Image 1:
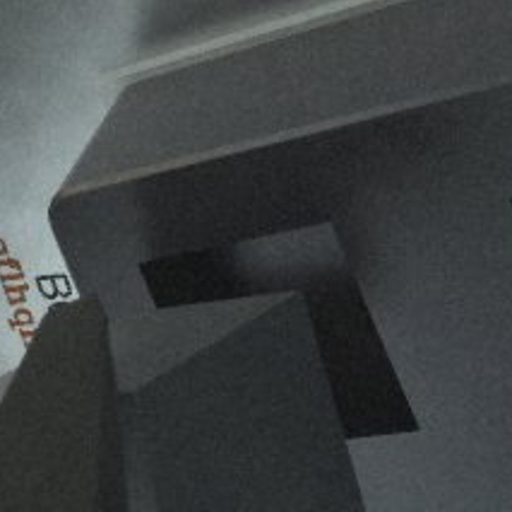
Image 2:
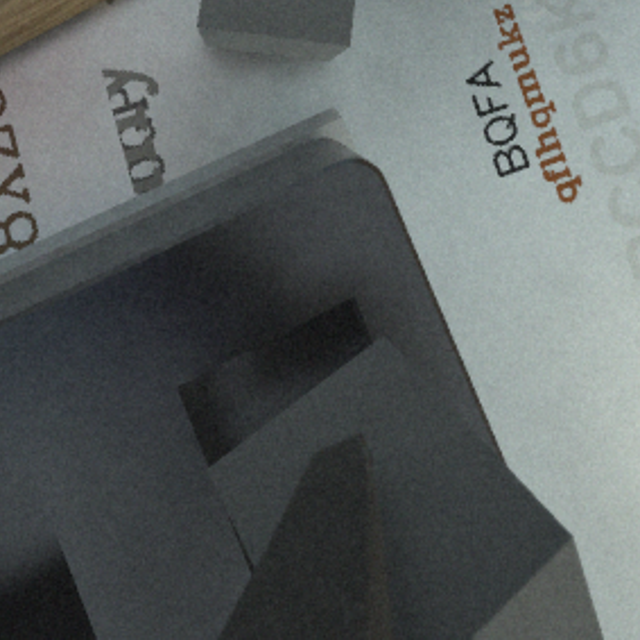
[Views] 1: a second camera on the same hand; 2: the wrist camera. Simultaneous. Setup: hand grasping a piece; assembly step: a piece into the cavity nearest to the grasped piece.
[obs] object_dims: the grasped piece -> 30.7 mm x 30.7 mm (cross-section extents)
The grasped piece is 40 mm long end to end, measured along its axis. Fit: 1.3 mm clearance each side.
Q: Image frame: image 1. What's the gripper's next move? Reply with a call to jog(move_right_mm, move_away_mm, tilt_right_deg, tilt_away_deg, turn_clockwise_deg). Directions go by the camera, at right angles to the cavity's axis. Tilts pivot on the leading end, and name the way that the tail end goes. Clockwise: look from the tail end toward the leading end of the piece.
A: jog(2.1, -1.4, 23, 14, 2)
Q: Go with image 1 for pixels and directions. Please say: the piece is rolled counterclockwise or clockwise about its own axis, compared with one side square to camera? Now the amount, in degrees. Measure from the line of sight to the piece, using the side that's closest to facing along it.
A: 23.5 deg clockwise
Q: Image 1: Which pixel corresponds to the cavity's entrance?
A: (272, 343)
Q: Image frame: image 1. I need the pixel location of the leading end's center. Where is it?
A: (242, 425)
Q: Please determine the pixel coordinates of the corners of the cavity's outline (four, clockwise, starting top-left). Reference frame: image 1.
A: (137, 263), (330, 222), (420, 430), (218, 454)
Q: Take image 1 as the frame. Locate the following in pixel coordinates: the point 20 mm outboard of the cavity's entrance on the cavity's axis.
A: (254, 450)
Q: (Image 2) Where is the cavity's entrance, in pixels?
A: (305, 432)
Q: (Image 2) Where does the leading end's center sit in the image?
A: (331, 469)
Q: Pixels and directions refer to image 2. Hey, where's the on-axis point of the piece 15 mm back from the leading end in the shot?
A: (383, 547)
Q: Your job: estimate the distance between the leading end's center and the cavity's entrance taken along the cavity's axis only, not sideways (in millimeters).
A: 15
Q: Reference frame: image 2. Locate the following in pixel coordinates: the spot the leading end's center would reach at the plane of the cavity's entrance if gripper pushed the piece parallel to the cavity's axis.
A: (318, 424)
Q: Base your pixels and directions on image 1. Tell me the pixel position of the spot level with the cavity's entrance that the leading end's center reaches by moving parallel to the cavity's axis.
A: (257, 345)
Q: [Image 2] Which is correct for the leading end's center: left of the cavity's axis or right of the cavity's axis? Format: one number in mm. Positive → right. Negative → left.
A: 3
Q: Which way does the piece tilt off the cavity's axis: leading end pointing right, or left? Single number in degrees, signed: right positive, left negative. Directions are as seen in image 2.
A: -15.6
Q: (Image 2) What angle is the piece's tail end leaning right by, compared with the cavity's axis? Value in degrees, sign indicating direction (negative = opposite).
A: 15.6
